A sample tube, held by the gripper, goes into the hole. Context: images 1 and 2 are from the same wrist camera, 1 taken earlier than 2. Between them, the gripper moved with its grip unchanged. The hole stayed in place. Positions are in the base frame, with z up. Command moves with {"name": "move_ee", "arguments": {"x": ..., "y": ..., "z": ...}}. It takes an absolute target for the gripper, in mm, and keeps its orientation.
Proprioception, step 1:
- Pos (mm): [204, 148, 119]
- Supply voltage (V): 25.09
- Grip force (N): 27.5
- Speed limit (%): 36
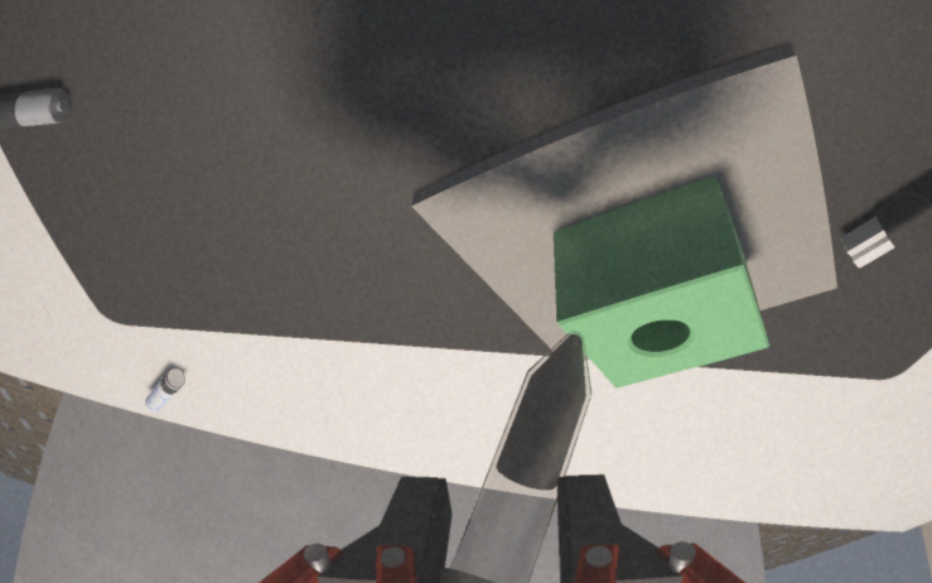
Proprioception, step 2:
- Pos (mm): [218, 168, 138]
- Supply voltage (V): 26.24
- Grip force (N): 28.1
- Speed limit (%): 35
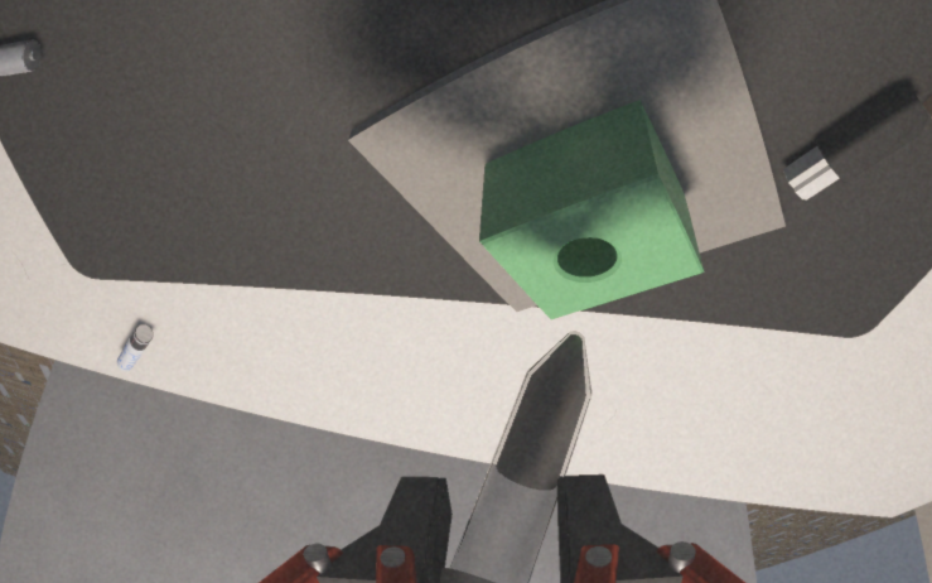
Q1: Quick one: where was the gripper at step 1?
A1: [204, 148, 119]
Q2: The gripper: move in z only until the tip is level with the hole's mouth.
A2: {"name": "move_ee", "arguments": {"x": 218, "y": 168, "z": 110}}
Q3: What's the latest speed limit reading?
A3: 35%
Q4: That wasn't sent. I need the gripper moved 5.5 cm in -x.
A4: {"name": "move_ee", "arguments": {"x": 163, "y": 168, "z": 138}}
